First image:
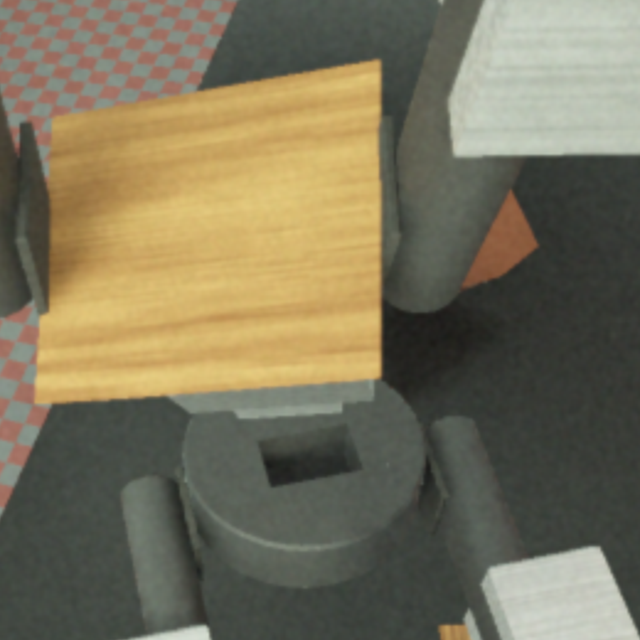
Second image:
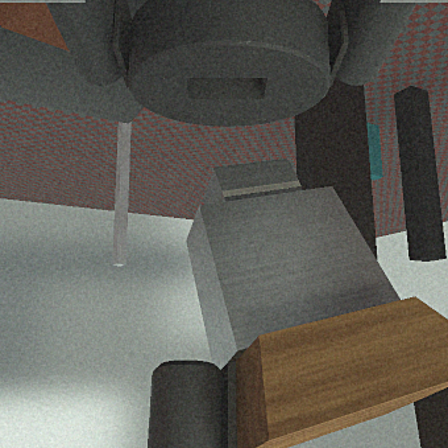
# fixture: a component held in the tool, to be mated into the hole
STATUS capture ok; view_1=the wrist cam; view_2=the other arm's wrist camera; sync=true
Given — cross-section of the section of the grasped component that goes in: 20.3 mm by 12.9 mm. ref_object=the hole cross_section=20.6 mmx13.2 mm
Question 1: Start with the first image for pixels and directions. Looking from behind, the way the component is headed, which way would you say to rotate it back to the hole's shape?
Counterclockwise.
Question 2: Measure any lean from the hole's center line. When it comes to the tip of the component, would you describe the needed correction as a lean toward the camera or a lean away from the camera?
Toward
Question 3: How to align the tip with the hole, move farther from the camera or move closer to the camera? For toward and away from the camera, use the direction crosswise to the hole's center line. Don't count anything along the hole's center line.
Farther
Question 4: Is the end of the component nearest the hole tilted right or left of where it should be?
right
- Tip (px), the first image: (291, 385)
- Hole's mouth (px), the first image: (309, 455)
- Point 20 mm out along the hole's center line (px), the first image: (313, 394)
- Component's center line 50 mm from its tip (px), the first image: (224, 273)
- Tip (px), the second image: (244, 177)
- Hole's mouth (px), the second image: (226, 89)
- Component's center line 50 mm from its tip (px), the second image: (320, 369)
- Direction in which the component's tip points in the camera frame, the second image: [-0.30, -0.84, 0.46]
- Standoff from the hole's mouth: 23.9 mm
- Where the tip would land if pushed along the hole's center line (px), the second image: (243, 89)
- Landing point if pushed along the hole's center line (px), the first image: (289, 459)
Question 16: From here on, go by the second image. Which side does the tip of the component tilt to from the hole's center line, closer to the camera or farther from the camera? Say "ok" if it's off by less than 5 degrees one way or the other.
Farther
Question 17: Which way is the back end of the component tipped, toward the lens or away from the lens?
Toward the lens
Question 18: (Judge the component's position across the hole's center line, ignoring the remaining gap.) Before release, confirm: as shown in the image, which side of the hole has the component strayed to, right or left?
Right
